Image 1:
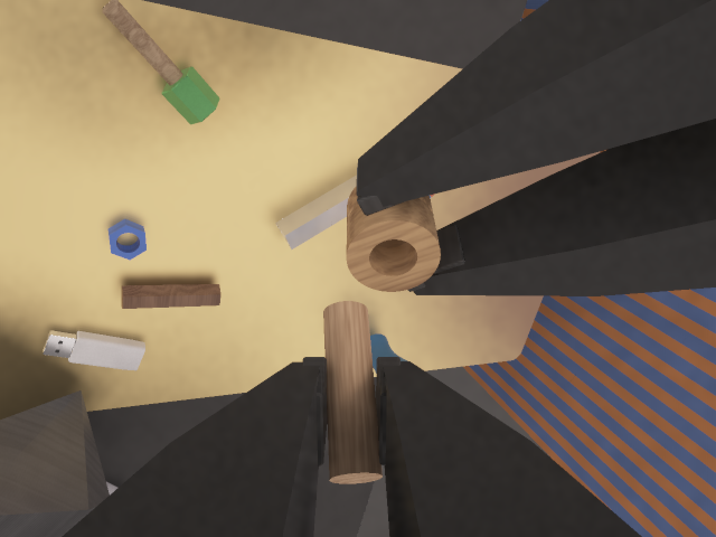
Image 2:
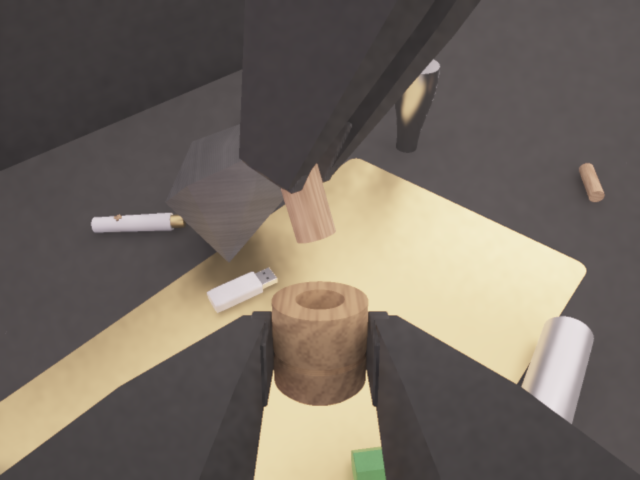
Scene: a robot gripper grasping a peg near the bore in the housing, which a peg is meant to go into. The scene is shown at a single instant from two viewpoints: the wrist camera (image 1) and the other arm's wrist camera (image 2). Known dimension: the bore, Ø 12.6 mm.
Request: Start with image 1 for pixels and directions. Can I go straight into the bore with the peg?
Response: No. Swing the peg's tail end 3 deg left and 16 deg closer to the camera, pivoting on its tip. Shift the peg 0.0127 m right and 0.0064 m closer to the camera. Then slide it straight in.
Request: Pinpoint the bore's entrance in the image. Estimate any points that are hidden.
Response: [393, 258]
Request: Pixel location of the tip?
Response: [345, 311]
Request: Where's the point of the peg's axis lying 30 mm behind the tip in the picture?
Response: [353, 431]
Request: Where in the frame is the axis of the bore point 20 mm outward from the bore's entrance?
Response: [398, 314]
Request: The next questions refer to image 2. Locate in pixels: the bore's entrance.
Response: [319, 299]
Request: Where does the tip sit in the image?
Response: [316, 236]
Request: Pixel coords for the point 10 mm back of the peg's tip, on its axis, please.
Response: [306, 201]
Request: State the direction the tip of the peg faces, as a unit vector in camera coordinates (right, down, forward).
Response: [0.27, 0.94, 0.21]
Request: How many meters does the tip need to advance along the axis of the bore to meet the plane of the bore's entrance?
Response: 0.0124 m
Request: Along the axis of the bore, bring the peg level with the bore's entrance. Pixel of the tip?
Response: [316, 278]
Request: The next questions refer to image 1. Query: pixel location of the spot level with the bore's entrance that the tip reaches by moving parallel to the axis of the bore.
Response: [346, 278]
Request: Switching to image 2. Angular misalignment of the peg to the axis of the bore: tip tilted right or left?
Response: right
